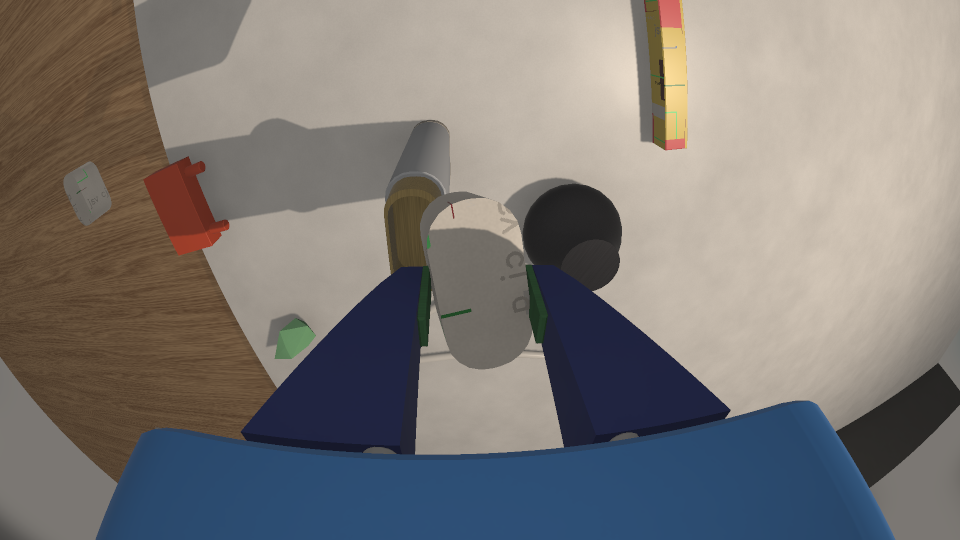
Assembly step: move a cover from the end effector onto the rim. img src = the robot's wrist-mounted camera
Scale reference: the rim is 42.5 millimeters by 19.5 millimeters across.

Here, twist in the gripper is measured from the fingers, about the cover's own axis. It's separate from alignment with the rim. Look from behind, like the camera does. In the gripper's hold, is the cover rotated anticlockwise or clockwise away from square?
It's rotated anticlockwise by 10 degrees.
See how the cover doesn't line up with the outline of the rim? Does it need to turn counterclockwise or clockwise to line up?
clockwise
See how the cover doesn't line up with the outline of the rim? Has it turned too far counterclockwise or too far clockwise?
counterclockwise
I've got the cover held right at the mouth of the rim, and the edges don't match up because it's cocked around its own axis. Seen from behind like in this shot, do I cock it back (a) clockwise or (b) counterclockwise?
a
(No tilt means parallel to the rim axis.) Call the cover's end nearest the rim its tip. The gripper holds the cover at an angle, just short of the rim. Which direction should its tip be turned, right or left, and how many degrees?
Right, 7 degrees
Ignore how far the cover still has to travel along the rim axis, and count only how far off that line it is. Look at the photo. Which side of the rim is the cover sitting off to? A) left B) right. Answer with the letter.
B
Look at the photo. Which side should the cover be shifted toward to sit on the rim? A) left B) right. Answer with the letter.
A
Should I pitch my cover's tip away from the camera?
No.
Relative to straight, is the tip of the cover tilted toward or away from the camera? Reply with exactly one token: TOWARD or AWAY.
AWAY
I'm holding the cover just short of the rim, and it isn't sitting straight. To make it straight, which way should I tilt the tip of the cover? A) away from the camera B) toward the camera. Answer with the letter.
B
